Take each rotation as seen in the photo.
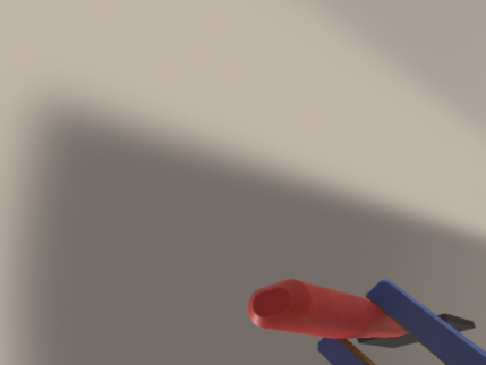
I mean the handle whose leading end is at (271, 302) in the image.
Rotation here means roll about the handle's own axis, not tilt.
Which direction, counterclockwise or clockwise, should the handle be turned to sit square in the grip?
Counterclockwise
